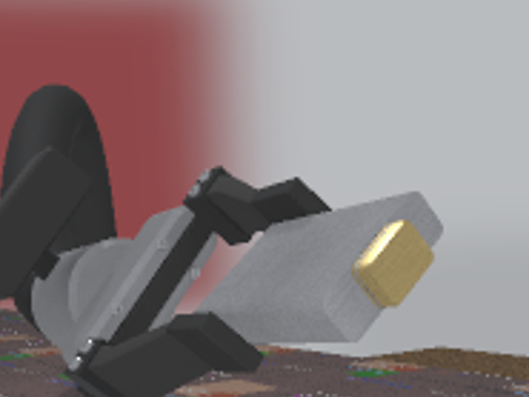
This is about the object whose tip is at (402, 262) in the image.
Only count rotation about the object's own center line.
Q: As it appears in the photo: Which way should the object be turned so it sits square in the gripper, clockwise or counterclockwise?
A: Counterclockwise
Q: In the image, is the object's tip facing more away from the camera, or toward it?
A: Toward
